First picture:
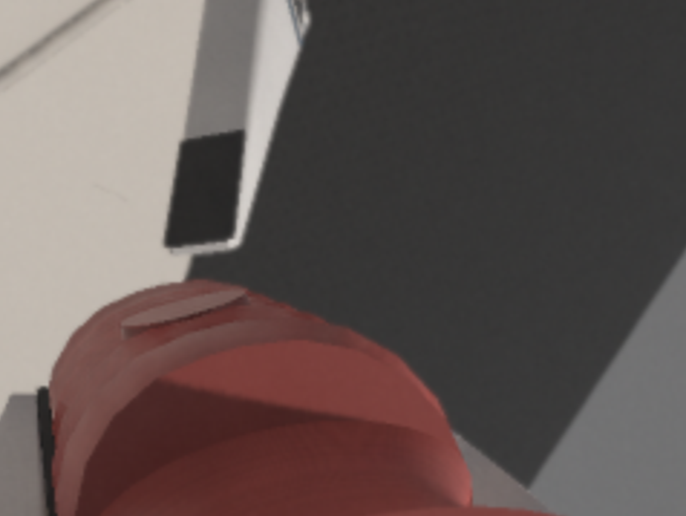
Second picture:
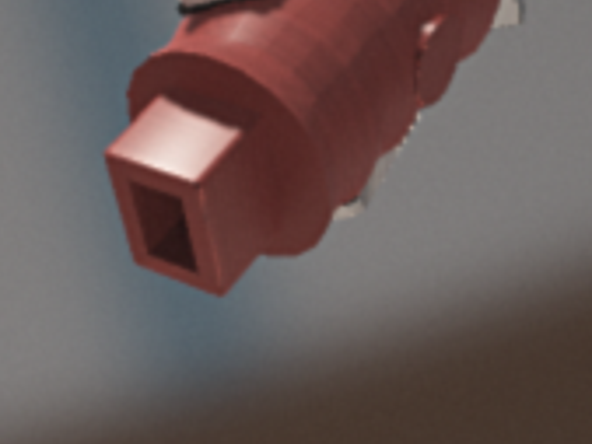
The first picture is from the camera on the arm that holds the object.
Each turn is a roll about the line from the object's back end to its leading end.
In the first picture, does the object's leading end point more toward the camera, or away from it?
Away

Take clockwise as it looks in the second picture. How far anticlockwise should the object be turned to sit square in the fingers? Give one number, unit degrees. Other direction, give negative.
+14

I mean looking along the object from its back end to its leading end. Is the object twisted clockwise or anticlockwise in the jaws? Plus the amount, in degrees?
Anticlockwise, 14°
